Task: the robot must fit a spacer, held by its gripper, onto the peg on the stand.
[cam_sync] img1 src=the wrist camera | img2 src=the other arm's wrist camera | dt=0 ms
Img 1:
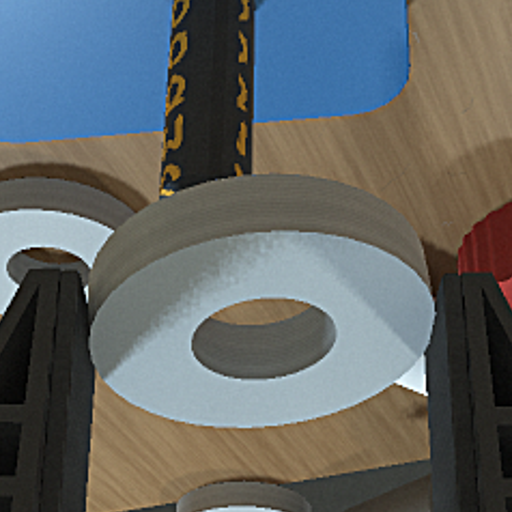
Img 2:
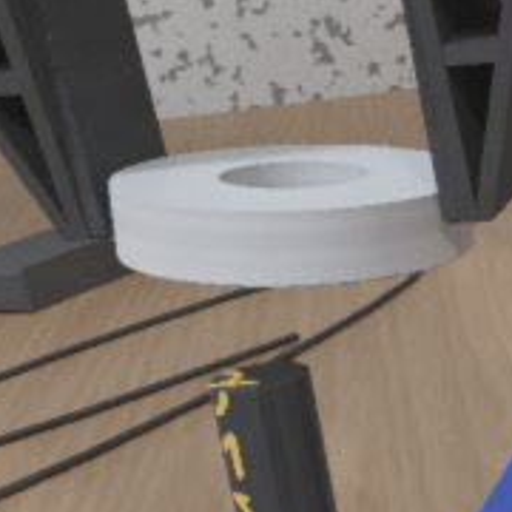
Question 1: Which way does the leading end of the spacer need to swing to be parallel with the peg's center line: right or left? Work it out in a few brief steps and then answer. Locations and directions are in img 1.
Leading end at (258, 284)
10 mm back along its center line: (266, 358)
If it were straight, that would be at (256, 359)
The difference has a component of 9.3 px right
At about 9.2 px/mm, that's 9.3 / 9.2 = 1.0 mm
Its tail end leans asin(1.0 / 10) = 6° that way, so its leading end points left
Answer: right

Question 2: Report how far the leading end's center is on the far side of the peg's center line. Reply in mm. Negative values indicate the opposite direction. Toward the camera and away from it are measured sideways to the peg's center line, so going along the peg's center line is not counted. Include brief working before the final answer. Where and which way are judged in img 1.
Img 1: leading end at (258, 284), peg at (205, 203)
Img 2: leading end at (300, 245), peg at (259, 376)
Let g be the gap along the axis, d the offset away from img 1's camera, and s the offset to the right in img 1
s ≈ 6.4 mm
In img 1 it looks 8.8 mm out along the axis: 0.78 g + 0.62 d - 0.02 s = 8.8
In img 2 it looks 13.1 mm out along the axis: 0.97 g - 0.22 d - 0.13 s = 13.1
Solving: g = 13.7 mm, d = -2.9 mm
Answer: -2.9

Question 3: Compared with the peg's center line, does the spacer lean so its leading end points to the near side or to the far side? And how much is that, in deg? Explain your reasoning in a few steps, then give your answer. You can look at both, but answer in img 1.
If it were straight, the spacer would be seen about 55° from end-on
It's seen about 54° from end-on
Its tail end leans 55 - 54 = 1° to the near side, so its leading end points to the far side
Answer: far side, 1 deg
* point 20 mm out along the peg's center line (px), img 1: (198, 343)
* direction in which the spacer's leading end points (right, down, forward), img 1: [-0.11, -0.83, 0.54]
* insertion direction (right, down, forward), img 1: [0.00, -0.85, 0.53]
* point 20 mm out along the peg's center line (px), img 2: (222, 197)
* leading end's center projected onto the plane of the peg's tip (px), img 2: (323, 367)
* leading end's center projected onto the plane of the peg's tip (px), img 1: (259, 189)
